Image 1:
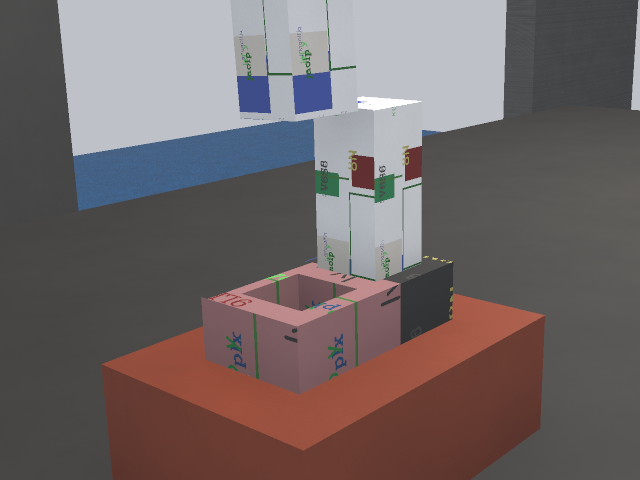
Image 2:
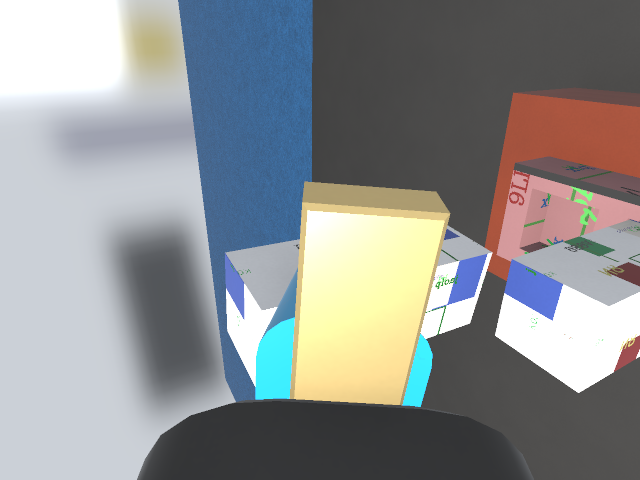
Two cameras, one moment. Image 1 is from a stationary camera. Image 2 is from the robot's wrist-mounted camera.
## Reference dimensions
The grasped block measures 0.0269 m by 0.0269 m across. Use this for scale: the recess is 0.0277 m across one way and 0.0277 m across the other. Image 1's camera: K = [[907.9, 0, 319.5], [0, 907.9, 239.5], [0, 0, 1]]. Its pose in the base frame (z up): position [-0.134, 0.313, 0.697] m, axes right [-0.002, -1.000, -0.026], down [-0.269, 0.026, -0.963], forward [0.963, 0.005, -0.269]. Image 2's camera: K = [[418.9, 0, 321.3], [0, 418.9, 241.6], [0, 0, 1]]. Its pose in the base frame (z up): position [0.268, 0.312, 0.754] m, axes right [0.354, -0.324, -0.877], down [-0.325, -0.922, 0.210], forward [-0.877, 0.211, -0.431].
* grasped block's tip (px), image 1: (299, 115)
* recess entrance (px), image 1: (299, 291)
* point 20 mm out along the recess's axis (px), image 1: (297, 234)
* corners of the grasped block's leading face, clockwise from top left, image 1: (240, 118), (302, 109), (358, 111), (295, 121)
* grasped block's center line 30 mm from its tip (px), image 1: (292, 19)
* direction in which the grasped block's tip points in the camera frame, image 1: [0.06, 0.97, 0.24]
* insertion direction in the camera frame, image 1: [0.03, 0.96, 0.27]
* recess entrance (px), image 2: (555, 230)
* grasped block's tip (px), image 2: (450, 268)
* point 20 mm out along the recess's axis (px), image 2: (521, 241)
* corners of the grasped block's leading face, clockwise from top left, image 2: (432, 215), (492, 252), (470, 323), (417, 280)
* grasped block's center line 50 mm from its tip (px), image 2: (319, 302)
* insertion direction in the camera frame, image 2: [0.88, -0.21, 0.43]
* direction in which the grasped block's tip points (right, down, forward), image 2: [0.88, -0.16, 0.45]
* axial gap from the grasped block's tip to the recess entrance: 59.0 mm
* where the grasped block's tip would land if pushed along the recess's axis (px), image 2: (561, 232)
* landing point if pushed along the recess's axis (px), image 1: (304, 289)
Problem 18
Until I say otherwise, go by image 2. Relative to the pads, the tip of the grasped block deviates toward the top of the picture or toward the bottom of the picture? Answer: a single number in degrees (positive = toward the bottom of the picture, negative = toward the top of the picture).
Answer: 0.0
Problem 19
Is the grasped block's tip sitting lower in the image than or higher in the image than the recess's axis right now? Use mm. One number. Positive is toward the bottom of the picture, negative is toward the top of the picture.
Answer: +1.5
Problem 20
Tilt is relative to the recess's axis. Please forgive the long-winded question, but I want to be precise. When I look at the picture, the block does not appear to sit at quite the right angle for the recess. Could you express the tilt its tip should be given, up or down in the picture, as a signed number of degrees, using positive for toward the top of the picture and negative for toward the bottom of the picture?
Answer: +2.3°
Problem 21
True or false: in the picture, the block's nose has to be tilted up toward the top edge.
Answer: True
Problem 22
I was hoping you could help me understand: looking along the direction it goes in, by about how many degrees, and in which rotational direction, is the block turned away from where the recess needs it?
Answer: 4.8° clockwise
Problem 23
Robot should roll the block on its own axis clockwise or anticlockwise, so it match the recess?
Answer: anticlockwise
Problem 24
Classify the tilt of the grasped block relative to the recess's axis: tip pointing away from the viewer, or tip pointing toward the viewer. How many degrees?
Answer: away, 1.7°
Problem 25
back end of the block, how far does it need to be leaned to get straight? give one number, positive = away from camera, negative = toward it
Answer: +1.7°
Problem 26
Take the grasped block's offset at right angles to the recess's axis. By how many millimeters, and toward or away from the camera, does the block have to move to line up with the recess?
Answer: 2.1 mm away from the camera.
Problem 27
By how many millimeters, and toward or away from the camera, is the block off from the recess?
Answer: 2.1 mm toward the camera.
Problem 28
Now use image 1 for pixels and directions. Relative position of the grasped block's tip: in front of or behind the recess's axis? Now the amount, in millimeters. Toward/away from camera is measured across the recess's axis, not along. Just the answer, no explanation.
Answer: behind, 1.9 mm
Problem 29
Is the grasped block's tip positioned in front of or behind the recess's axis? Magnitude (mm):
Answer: behind, 1.9 mm
